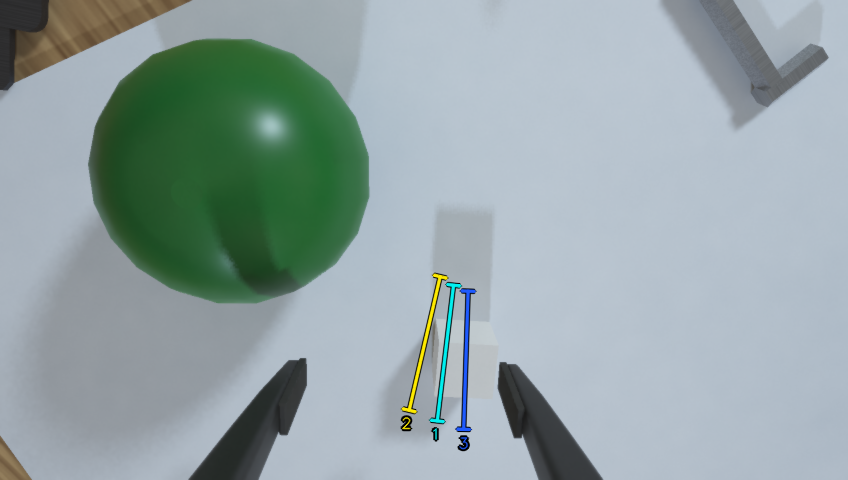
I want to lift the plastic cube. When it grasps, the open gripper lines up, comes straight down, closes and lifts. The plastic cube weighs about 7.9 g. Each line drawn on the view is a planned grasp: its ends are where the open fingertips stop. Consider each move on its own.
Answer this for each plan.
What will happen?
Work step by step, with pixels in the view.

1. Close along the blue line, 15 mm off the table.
Open fingertips: [463, 429] and [468, 291]
Way in: clear.
The fingers overlap it by 6 mm from their tips.
Width at the pads: 20 mm
Once gripped, the pads press on it head-on.
Weight: about 7.9 g
Center of mass: [463, 357], 1 mm horizontally from the middle of where it's gripped
The pads can hold that.
Answer: It's held firmly, and lifts cleanly.

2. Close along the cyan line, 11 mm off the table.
Open fingertips: [437, 420] and [453, 285]
Way in: clear.
The fingers overlap it by 9 mm from their tips.
Width at the pads: 20 mm
Once gripped, the pads press on it head-on.
Weight: about 7.9 g
Center of mass: [463, 357], 8 mm horizontally from the middle of where it's gripped
The pads can hold that.
Answer: It's held firmly, and lifts cleanly.
